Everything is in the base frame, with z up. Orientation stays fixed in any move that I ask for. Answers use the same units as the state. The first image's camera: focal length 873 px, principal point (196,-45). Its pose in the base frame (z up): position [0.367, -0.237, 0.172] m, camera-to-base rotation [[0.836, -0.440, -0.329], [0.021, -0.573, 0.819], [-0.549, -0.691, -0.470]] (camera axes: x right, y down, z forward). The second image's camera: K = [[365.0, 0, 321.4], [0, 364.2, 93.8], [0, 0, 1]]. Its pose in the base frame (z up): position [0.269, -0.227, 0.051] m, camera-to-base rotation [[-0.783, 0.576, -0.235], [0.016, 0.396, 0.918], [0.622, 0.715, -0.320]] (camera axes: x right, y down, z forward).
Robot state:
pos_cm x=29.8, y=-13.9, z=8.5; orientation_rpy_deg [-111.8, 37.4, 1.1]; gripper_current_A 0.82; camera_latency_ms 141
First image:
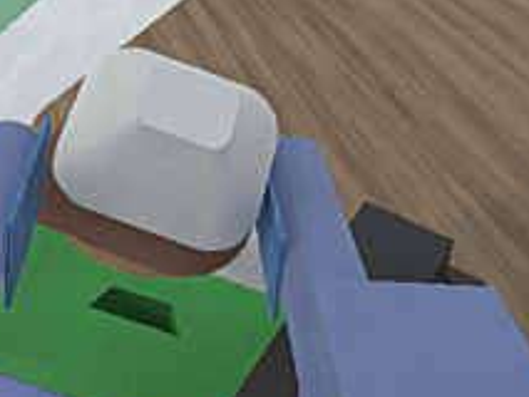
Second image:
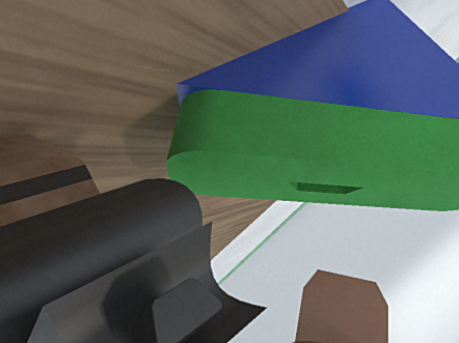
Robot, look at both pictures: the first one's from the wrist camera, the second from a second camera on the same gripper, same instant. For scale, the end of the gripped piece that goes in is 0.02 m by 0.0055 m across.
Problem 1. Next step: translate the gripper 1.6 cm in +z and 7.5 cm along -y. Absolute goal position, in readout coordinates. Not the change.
x=29.8, y=-21.4, z=10.1
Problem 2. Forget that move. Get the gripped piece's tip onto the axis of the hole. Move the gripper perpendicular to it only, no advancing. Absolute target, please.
x=30.1, y=-14.1, z=8.2
